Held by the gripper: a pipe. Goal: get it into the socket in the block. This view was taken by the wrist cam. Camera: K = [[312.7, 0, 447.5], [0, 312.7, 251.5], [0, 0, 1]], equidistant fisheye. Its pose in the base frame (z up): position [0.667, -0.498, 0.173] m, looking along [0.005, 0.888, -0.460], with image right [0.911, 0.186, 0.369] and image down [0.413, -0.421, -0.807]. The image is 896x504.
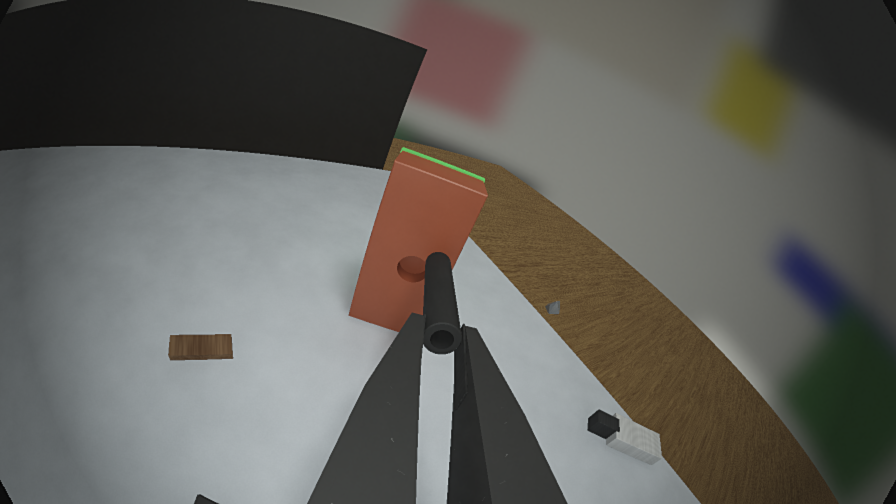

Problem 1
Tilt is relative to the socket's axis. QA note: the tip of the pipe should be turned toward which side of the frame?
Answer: Right

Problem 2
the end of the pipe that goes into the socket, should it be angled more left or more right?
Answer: right

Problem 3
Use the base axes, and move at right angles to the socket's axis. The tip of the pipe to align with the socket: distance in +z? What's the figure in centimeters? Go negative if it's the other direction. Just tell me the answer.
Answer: -1.2

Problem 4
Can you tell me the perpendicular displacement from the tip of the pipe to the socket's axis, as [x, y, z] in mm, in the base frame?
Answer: [-13.3, -2.5, -12.2]

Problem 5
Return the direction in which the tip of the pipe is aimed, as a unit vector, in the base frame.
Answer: [-0.18, 0.97, -0.17]

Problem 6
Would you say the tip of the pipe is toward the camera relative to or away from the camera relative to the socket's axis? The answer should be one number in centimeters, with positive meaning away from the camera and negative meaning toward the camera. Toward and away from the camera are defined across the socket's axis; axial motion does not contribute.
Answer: -0.9

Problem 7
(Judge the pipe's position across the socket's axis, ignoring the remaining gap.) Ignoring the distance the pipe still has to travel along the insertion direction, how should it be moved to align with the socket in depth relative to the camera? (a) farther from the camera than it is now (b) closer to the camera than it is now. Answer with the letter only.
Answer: a

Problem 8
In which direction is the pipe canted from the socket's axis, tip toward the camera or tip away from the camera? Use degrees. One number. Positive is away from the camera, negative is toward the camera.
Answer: 9.8

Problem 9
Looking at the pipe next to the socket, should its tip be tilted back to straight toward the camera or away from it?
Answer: Its tip should be tilted back toward the camera.

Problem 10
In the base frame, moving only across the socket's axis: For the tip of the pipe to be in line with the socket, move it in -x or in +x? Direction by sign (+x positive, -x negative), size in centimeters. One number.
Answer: -1.3

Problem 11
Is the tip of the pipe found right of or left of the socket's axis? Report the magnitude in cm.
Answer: 1.6 cm right

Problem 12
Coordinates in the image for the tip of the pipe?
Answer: (438, 263)

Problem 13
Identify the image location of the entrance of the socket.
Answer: (412, 269)

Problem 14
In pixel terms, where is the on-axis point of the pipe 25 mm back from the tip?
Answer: (438, 280)

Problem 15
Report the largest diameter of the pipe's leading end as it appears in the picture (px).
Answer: 26

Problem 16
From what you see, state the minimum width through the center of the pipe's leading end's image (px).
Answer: 23

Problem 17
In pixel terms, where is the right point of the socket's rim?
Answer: (428, 271)

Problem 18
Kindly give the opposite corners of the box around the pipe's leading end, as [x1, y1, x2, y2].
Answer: [425, 251, 450, 275]

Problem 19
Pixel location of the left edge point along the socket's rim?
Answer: (397, 267)

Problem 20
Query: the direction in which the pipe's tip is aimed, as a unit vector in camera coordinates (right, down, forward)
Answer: [-0.05, -0.34, 0.94]

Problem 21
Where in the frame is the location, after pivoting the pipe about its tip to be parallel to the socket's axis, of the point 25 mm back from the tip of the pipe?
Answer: (436, 286)

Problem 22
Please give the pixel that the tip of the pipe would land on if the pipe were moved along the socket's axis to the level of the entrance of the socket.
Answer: (438, 261)
